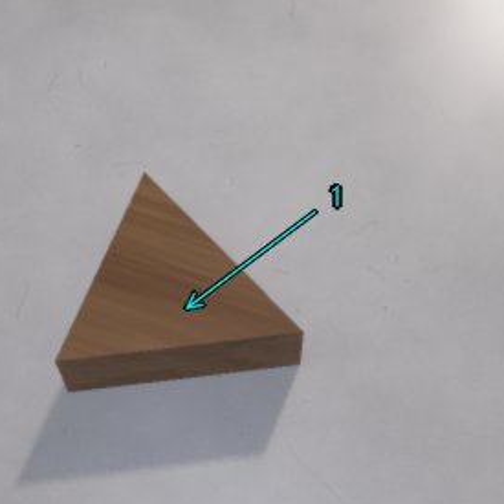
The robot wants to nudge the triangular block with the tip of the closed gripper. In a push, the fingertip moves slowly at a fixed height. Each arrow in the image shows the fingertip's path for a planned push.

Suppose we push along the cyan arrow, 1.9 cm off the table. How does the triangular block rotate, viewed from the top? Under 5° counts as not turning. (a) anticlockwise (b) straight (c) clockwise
c
